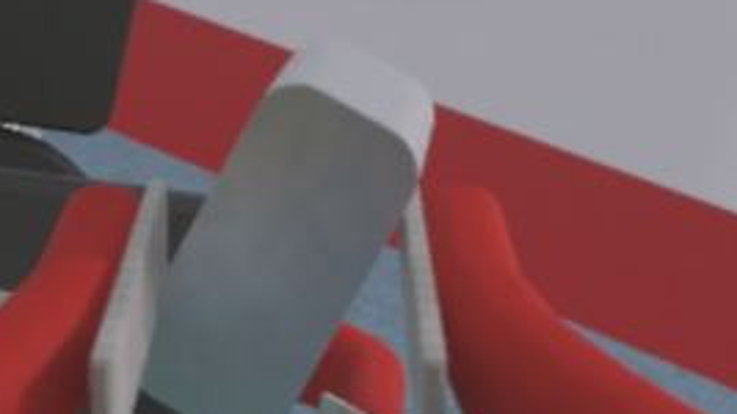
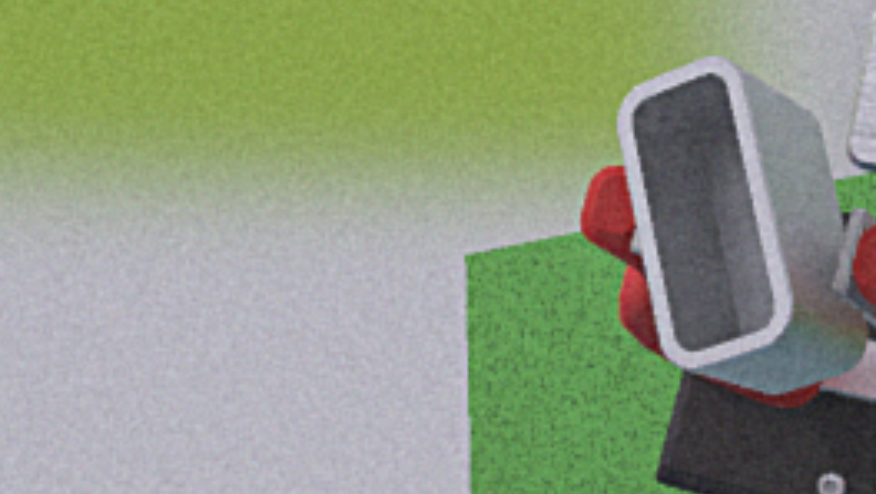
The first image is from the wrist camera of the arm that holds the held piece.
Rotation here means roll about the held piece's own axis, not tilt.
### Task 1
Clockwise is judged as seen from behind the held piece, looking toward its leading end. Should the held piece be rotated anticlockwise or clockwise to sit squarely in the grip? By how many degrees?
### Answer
Anticlockwise, 28°
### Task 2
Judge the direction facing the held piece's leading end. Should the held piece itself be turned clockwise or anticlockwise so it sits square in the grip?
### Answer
Clockwise
